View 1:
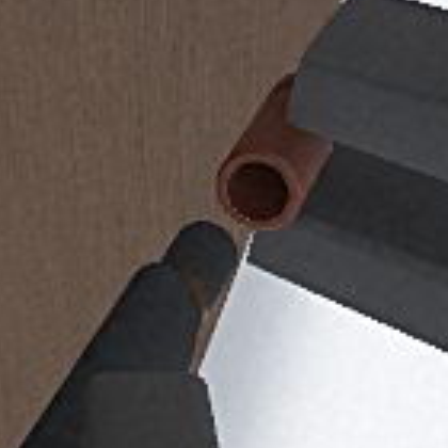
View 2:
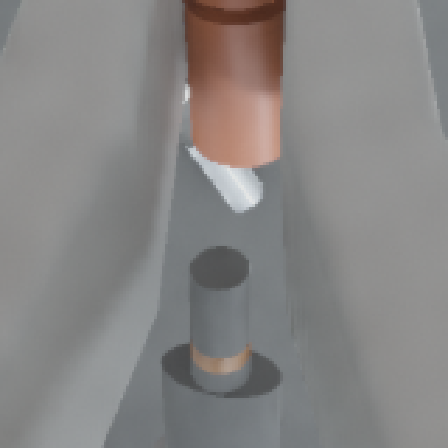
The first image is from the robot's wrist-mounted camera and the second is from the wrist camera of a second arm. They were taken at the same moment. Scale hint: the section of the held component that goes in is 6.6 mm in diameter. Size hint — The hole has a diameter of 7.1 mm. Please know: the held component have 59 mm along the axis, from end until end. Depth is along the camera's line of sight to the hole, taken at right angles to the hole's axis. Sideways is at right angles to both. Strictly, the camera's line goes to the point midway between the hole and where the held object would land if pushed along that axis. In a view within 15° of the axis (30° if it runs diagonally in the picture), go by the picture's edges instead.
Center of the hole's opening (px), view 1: [257, 191]
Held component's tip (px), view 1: [206, 249]
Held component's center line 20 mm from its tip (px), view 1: [146, 349]
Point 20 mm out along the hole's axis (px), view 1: [203, 279]
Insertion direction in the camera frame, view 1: [0.33, -0.60, 0.73]
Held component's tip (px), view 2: [220, 268]
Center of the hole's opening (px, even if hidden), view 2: [243, 135]
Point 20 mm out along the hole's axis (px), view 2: [249, 277]
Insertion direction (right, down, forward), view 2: [0.01, -0.80, -0.59]
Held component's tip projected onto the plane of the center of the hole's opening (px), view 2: [212, 131]
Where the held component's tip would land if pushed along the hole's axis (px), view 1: [259, 166]

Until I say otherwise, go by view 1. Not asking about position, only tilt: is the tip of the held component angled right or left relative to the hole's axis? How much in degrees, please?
0°

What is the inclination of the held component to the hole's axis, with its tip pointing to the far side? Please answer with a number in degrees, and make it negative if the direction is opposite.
2

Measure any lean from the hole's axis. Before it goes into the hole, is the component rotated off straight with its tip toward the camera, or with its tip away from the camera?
It's rotated with its tip away from the camera.

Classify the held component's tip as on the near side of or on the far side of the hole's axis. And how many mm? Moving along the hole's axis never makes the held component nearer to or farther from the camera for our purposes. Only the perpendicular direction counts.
Near side, 3 mm

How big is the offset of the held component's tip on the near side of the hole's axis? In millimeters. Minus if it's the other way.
3

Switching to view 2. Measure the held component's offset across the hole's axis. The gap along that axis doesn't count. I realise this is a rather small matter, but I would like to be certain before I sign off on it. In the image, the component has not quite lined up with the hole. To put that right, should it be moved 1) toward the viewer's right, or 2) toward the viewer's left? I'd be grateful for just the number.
1

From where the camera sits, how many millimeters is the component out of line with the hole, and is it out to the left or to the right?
3 mm, to the left
